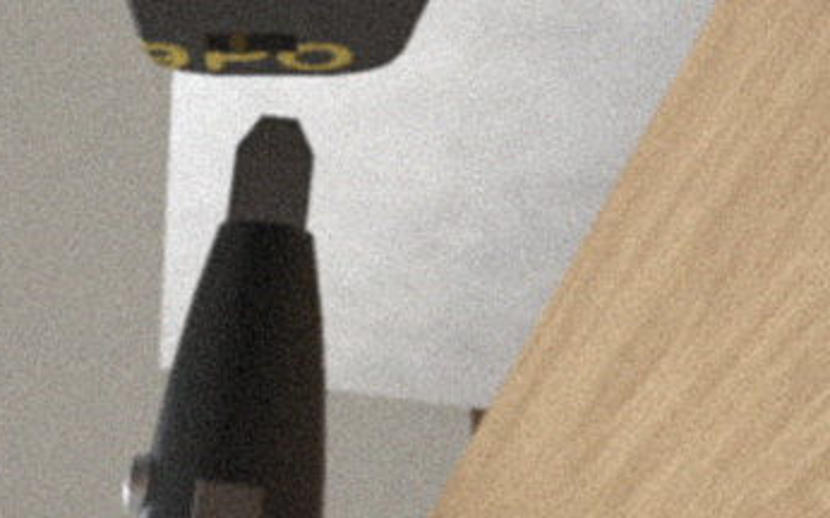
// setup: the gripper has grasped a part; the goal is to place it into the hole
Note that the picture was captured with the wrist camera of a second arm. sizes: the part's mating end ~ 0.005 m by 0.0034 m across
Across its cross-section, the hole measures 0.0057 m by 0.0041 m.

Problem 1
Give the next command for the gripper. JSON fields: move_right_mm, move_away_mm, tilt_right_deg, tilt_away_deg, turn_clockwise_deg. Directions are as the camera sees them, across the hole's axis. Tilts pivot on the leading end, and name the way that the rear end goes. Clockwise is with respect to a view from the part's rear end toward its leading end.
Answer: {"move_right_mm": -1.8, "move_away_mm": -6.3, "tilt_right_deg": 7, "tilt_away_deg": 7, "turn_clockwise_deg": 2}
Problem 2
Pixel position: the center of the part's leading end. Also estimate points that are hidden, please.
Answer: [280, 120]
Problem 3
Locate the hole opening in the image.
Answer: [251, 43]
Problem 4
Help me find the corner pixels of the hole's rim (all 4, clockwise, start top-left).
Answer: [202, 33], [300, 33], [297, 52], [205, 52]
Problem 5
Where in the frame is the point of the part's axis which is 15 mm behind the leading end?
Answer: [251, 350]
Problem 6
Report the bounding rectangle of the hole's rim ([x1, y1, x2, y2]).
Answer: [202, 33, 300, 52]
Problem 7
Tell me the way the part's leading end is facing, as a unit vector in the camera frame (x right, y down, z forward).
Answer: [0.12, -0.96, 0.27]
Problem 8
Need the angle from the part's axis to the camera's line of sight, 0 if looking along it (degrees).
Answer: 70
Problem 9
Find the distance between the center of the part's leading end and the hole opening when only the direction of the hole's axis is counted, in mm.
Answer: 3
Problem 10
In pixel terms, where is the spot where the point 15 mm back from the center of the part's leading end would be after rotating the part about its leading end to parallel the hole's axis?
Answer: [280, 354]
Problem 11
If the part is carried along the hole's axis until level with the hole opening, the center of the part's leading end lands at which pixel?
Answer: [280, 70]
